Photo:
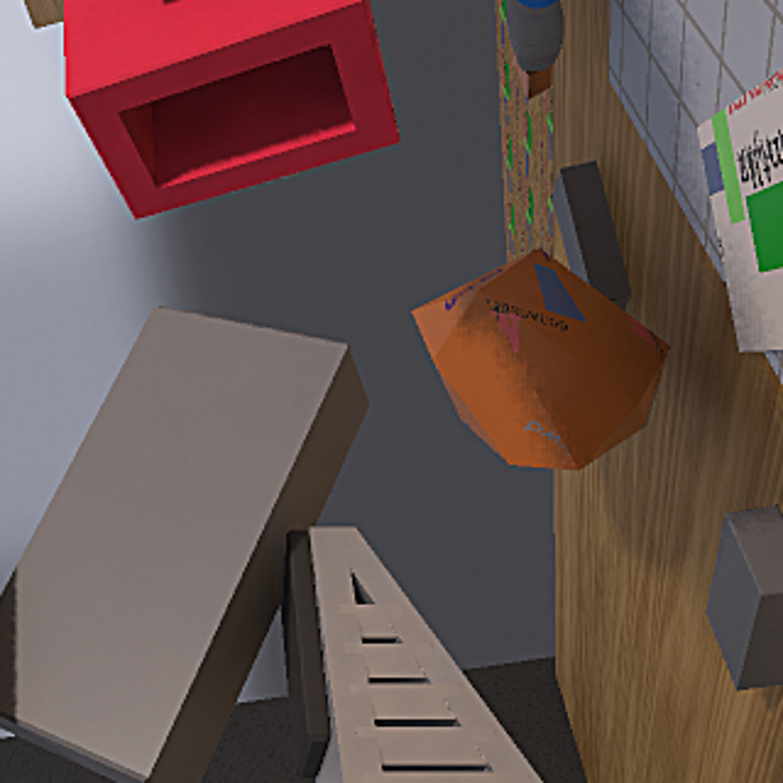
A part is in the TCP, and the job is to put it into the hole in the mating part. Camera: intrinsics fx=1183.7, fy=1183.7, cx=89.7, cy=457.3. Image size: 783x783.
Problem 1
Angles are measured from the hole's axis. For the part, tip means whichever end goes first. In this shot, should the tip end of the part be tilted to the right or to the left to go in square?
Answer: It should be tilted to the left.
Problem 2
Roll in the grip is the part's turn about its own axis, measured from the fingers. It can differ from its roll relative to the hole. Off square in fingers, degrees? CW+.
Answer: -22.5°
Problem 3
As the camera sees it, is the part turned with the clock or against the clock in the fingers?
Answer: against
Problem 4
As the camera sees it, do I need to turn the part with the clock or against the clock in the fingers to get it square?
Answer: with
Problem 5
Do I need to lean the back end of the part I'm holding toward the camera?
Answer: Yes.
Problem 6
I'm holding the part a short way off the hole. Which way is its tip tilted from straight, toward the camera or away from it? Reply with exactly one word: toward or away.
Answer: toward
